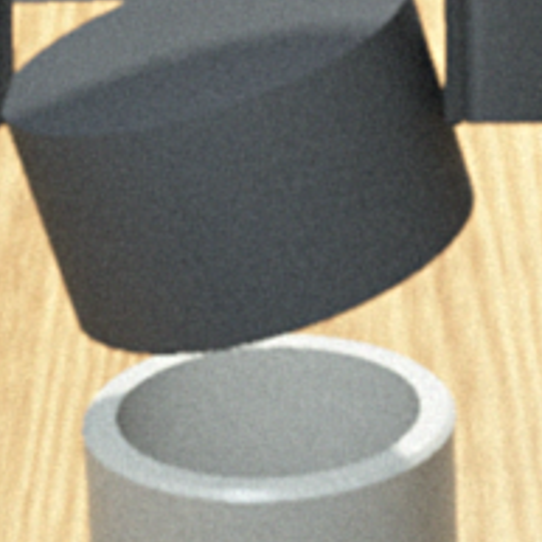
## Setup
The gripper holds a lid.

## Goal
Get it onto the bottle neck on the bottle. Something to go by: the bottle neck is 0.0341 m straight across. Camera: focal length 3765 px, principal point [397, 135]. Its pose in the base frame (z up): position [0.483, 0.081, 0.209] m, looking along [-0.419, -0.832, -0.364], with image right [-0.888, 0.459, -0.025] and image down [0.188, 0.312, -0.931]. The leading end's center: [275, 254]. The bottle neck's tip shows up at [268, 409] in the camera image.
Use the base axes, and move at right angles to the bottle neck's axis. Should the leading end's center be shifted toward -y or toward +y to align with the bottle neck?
+y
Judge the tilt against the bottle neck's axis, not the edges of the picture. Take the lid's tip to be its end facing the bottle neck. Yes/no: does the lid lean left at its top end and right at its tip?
yes
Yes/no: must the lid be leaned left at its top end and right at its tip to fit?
no
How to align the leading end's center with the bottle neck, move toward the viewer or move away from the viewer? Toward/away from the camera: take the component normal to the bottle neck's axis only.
Toward
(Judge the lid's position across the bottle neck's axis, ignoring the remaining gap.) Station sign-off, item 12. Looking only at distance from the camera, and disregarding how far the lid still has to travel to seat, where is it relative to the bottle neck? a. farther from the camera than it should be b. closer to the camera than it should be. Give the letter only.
a
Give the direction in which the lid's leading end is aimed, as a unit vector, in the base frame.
[-0.23, 0.12, -0.97]
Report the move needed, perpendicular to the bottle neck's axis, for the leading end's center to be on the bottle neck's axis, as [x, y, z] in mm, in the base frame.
[2.0, 1.5, 0.0]
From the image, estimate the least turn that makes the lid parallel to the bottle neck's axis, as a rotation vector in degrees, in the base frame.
[-7, -13, 0]
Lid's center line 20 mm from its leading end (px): [208, 55]
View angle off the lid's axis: 68 degrees
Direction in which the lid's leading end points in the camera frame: [0.28, 0.89, 0.35]
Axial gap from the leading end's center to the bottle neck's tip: 14.4 mm
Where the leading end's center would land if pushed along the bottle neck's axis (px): [281, 398]
